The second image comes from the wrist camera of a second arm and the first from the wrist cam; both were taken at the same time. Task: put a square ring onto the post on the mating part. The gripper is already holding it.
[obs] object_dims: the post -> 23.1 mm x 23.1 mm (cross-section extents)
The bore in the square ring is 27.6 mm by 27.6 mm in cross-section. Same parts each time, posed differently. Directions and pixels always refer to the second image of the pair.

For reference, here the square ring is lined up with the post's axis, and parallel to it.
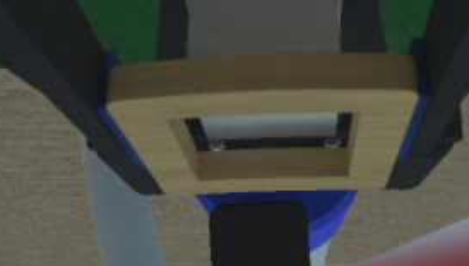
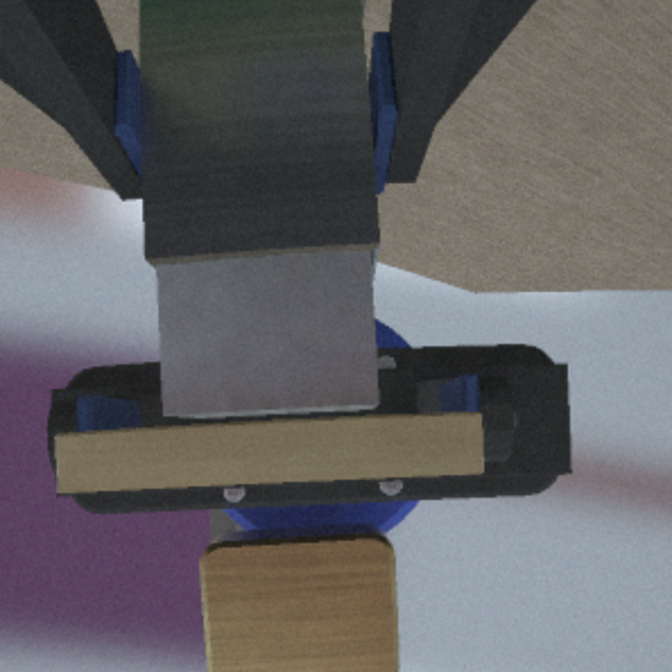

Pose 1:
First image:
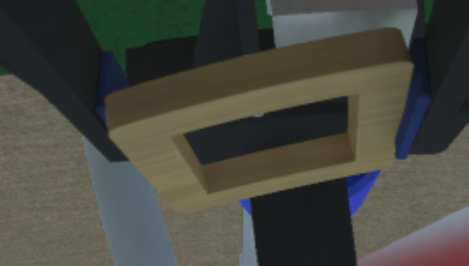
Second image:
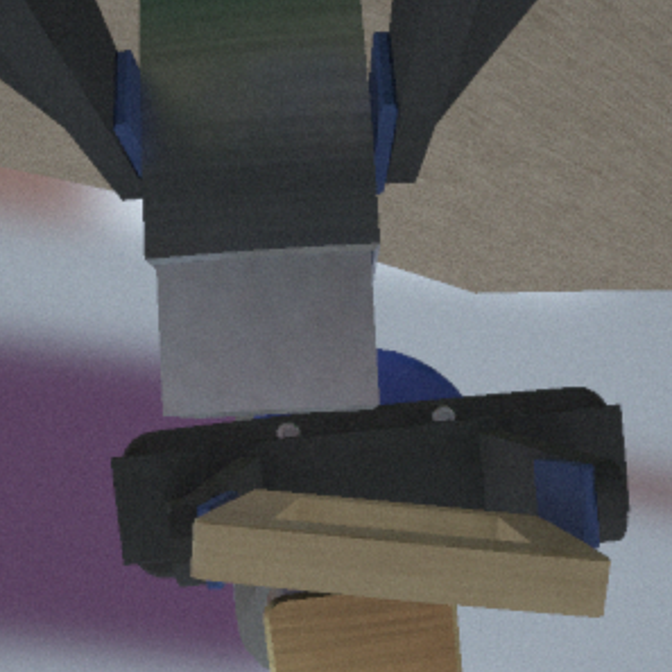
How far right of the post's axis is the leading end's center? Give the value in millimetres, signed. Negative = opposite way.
+14.1
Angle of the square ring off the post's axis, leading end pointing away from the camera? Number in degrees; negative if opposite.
-0.4
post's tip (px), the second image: (278, 411)
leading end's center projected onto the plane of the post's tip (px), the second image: (396, 406)

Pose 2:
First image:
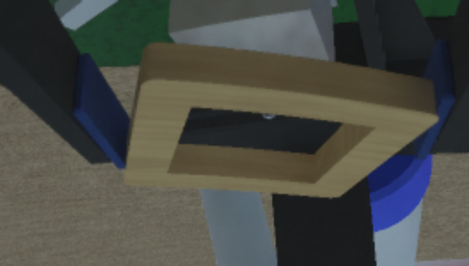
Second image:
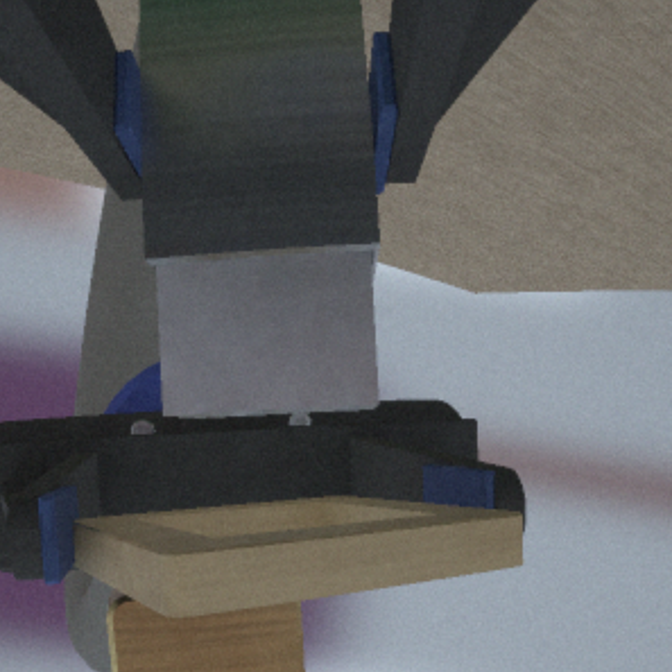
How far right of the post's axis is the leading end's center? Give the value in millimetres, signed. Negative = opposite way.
-0.8
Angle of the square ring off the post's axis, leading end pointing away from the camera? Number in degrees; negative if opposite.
0.0
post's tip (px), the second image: (278, 411)
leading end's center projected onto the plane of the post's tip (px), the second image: (272, 412)
